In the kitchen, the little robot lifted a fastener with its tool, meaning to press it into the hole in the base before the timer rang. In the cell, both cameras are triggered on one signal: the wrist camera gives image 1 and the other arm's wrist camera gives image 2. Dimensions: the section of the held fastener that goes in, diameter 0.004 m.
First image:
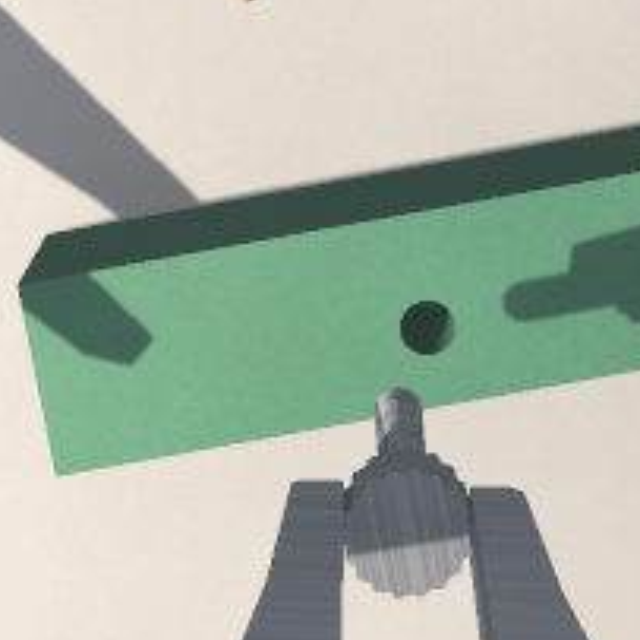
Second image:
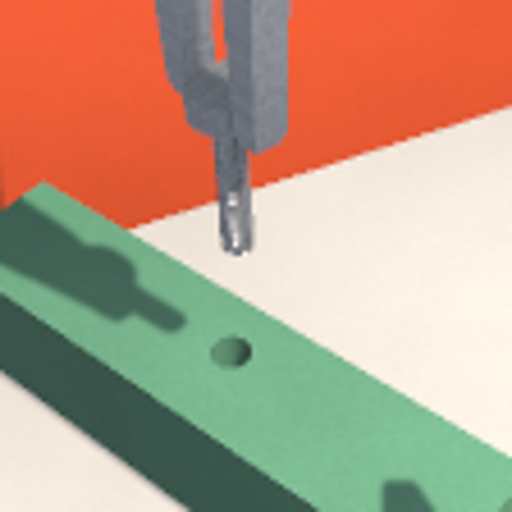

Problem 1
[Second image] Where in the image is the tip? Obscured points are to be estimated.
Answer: x=238, y=244
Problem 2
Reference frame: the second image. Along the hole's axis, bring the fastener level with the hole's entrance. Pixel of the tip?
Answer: x=247, y=367
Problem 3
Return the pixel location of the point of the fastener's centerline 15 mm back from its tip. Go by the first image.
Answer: x=403, y=487
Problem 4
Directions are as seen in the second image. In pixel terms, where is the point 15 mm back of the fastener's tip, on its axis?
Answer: x=229, y=141
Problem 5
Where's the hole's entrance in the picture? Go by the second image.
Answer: x=231, y=352
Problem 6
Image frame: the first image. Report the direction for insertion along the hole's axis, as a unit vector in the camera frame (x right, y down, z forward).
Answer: [-0.02, -0.08, 1.00]
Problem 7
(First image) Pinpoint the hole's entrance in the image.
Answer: x=427, y=327
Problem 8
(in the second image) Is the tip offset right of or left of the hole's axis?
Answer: Right
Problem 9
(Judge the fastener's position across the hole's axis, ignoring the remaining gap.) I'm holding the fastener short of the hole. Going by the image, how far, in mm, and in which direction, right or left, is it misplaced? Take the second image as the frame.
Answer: 1.9 mm, right
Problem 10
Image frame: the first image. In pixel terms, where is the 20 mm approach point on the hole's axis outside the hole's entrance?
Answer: x=437, y=411
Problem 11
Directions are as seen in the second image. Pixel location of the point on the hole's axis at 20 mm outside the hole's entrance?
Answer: x=220, y=226
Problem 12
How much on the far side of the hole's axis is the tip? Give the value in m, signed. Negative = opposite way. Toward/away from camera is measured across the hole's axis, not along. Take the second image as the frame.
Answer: -0.0026
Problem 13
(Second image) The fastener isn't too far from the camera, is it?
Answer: No, it isn't.
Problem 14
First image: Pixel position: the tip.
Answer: x=398, y=408
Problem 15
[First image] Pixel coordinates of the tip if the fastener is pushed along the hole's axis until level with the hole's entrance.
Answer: x=393, y=328
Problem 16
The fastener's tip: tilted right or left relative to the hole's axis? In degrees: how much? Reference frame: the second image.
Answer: 0 degrees
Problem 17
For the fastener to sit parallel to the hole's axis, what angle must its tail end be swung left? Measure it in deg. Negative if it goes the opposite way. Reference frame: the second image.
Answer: 0
